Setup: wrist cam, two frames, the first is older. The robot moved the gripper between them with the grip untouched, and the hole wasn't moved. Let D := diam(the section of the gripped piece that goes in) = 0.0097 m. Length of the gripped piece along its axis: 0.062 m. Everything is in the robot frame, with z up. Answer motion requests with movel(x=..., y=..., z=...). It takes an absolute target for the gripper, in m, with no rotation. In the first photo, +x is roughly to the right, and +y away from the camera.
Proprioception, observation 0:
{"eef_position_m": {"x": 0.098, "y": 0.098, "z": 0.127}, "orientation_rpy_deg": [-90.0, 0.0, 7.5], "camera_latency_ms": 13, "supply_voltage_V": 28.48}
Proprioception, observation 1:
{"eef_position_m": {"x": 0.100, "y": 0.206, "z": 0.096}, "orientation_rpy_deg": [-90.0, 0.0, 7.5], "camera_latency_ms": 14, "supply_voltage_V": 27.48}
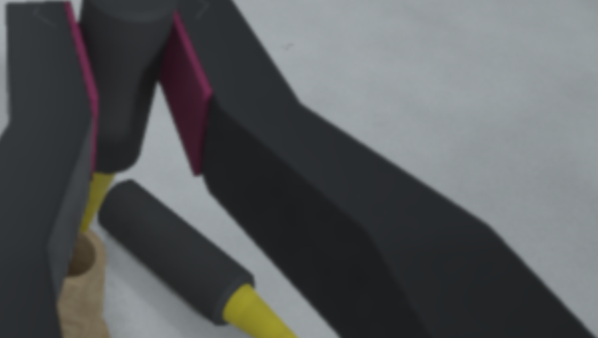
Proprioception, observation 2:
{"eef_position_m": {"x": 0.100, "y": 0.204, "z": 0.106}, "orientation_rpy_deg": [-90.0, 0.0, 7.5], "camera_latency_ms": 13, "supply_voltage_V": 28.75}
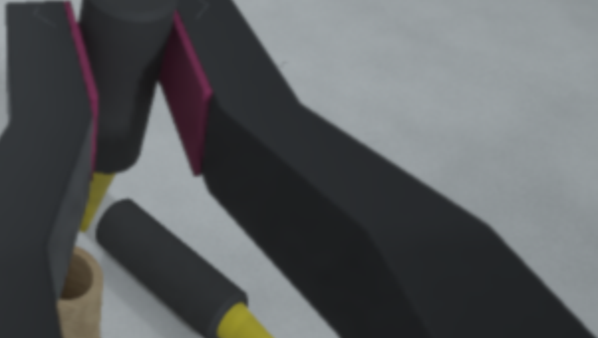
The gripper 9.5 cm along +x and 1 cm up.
movel(x=0.195, y=0.204, z=0.116)
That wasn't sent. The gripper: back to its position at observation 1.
movel(x=0.100, y=0.206, z=0.096)
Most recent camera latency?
13 ms
